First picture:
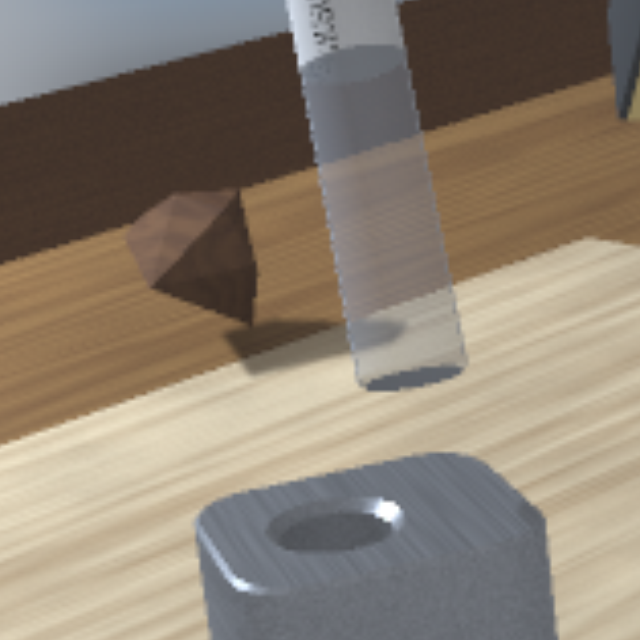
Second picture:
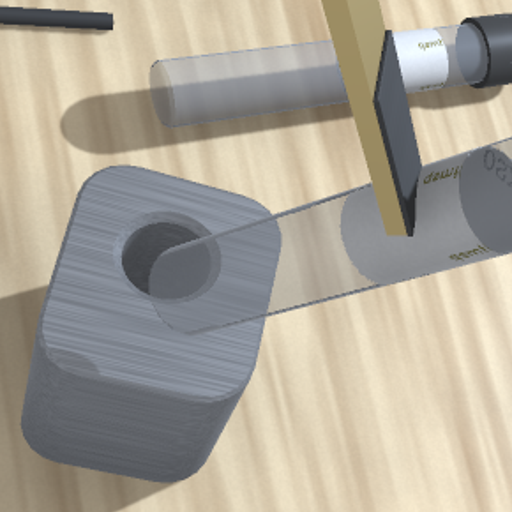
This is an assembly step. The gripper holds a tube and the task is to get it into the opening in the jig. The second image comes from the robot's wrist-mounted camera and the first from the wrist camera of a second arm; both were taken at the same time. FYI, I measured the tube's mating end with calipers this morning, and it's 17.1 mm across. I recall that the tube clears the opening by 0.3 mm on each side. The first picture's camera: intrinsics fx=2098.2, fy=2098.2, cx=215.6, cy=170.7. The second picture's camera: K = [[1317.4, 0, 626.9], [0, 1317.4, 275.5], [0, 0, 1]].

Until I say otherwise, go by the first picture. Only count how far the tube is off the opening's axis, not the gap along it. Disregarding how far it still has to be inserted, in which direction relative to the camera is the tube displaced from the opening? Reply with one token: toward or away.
away

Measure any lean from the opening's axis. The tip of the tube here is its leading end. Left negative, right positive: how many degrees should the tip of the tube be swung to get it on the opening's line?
-3.6°

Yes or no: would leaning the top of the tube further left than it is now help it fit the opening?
no

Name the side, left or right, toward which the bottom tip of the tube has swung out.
right

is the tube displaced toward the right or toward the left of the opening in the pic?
toward the right

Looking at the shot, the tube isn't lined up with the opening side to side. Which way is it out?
Right

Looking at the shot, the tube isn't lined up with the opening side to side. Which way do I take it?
Left

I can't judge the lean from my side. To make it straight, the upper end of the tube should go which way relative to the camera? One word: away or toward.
toward
